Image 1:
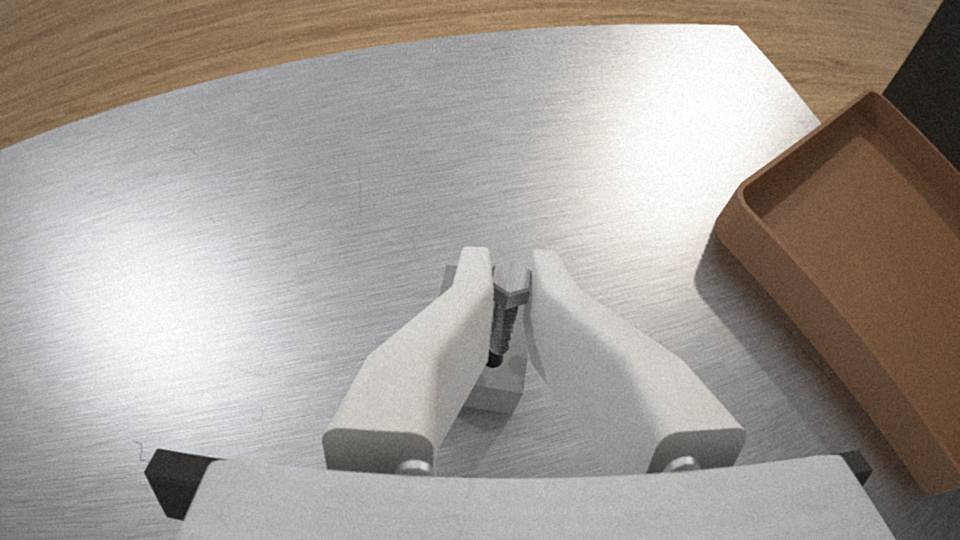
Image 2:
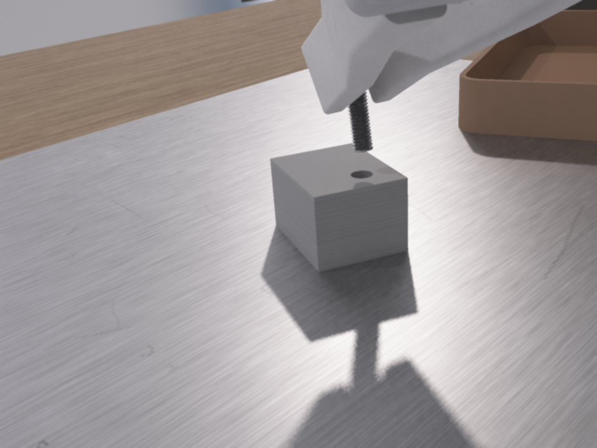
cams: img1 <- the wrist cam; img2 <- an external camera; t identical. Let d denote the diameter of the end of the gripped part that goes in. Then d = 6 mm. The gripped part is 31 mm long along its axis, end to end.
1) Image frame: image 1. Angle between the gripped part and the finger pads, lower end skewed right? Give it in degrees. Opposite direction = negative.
+0.2
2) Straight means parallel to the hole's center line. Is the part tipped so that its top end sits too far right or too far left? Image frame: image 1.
left
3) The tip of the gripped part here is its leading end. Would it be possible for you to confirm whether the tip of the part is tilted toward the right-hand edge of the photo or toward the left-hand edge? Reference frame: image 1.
It is tilted toward the right-hand edge.
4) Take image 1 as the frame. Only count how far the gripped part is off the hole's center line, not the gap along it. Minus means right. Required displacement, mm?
1.0 mm
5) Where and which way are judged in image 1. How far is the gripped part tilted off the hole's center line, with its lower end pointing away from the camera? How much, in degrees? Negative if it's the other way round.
-8.0
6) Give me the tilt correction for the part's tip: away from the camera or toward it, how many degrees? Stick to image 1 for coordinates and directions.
Away from the camera, 8.0°
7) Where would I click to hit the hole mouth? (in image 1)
(492, 357)
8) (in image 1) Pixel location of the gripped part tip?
(499, 345)
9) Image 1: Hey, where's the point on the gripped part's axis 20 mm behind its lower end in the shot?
(506, 303)
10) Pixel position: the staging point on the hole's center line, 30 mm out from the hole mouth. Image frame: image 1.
(503, 310)
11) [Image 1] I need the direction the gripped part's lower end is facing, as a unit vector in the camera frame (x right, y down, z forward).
[-0.06, 0.63, 0.78]
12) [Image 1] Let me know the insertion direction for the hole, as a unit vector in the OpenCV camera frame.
[-0.07, 0.51, 0.86]
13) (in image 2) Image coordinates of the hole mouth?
(361, 174)
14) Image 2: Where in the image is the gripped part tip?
(363, 150)
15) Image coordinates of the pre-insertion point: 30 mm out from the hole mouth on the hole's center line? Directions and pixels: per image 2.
(358, 70)
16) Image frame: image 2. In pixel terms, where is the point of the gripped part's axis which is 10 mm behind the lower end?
(359, 115)
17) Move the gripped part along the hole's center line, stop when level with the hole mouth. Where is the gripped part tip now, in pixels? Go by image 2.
(363, 172)
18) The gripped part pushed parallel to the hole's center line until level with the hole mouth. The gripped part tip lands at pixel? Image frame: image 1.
(496, 354)
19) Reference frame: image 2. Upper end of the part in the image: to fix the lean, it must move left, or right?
right
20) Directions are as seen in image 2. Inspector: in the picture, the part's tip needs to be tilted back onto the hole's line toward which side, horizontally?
Left
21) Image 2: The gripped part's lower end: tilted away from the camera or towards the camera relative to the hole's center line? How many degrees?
6.8° towards
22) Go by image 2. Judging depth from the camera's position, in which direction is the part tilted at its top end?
Away from the camera's position
